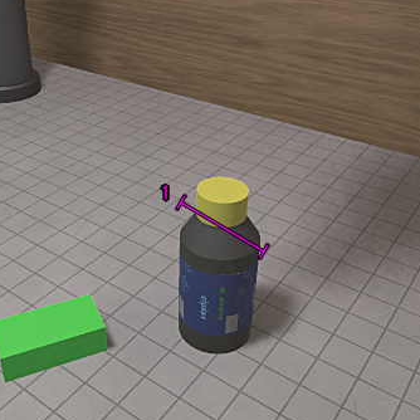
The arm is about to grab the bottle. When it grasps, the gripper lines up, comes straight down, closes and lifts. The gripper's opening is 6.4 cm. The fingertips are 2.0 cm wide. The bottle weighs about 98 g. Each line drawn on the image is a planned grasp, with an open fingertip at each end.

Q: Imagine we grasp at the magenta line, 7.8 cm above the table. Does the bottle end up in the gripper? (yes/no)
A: yes
